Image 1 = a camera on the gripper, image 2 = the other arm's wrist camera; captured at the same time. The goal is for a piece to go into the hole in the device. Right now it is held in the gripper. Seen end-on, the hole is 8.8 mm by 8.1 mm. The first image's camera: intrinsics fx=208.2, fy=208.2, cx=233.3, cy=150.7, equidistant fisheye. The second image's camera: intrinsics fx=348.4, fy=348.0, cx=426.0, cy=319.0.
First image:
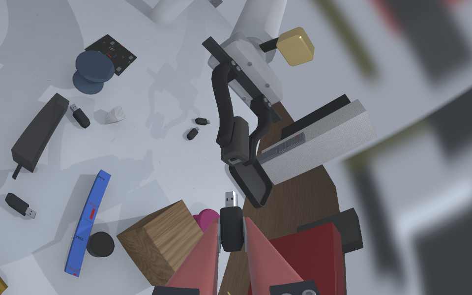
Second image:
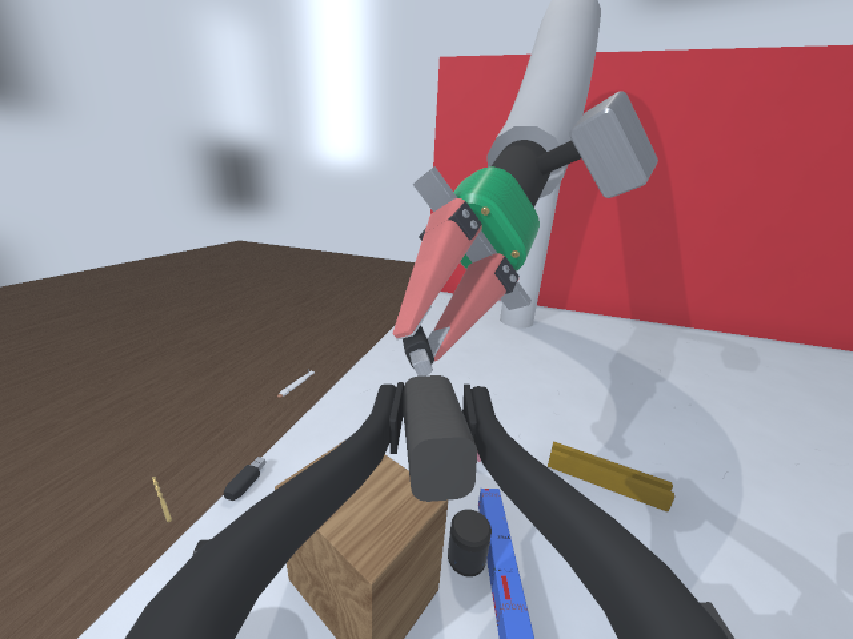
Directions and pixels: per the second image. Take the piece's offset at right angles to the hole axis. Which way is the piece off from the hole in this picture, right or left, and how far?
Right, 1.0 mm
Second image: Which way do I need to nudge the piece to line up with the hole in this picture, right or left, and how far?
Left, 1.0 mm
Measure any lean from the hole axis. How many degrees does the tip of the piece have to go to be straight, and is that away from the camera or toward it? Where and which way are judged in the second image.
3°, toward the camera
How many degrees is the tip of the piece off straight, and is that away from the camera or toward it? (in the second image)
3°, away from the camera
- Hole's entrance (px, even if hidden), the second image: [428, 398]
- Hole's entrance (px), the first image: [234, 160]
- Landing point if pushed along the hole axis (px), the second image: [431, 401]
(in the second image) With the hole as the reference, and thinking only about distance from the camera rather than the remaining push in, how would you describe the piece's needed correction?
Closer to the camera
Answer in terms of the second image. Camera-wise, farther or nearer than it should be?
Farther
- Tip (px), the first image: [230, 193]
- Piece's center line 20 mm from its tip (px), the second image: [417, 349]
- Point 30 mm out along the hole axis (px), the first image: [233, 197]
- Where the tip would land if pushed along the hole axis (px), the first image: [232, 160]
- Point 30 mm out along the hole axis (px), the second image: [419, 364]
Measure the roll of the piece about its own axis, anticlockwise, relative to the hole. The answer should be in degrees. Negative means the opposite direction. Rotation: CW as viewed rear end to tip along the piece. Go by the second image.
-25
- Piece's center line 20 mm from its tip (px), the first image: [231, 220]
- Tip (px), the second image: [423, 368]
